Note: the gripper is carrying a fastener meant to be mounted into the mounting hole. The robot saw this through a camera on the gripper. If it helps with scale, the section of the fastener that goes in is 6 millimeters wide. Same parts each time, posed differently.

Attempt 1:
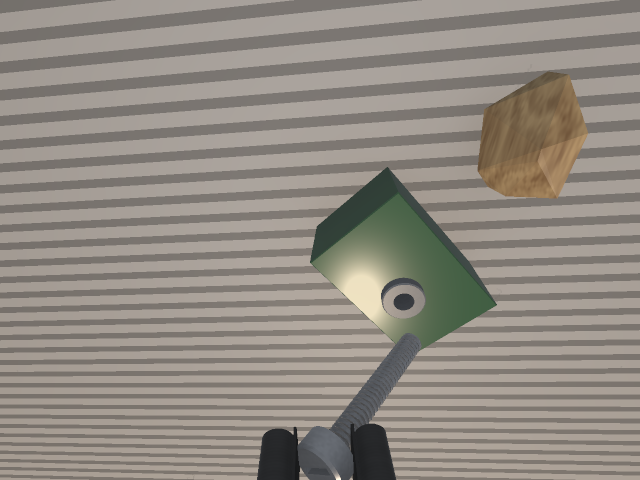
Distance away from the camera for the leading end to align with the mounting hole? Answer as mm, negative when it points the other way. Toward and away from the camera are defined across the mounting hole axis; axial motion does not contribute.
-1.8
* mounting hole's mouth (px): [403, 302]
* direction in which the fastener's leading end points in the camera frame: [0.60, -0.35, 0.71]

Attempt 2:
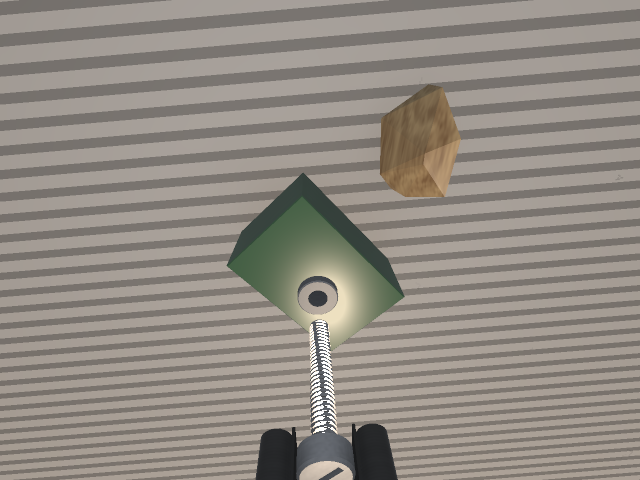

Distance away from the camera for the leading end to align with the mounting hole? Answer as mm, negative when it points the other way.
0.0

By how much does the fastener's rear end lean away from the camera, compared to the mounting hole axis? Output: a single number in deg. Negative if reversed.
0
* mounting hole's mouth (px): [317, 298]
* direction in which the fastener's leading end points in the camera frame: [-0.03, -0.42, 0.91]

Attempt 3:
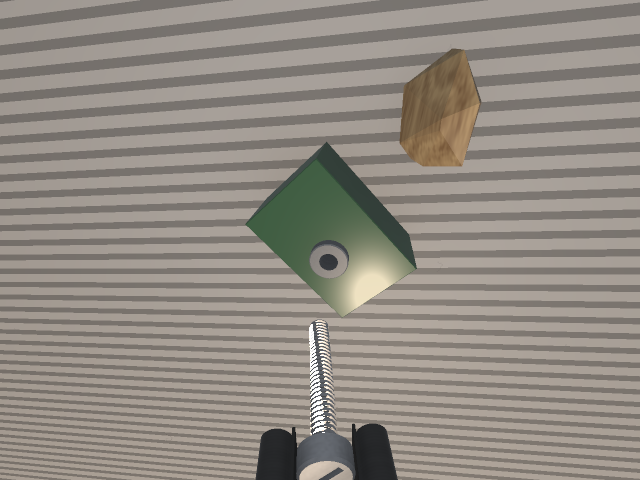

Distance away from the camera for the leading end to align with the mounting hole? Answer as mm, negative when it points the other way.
-9.2

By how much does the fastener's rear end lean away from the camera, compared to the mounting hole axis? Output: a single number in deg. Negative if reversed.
-3
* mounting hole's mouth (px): [328, 262]
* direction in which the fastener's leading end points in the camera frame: [-0.03, -0.42, 0.91]
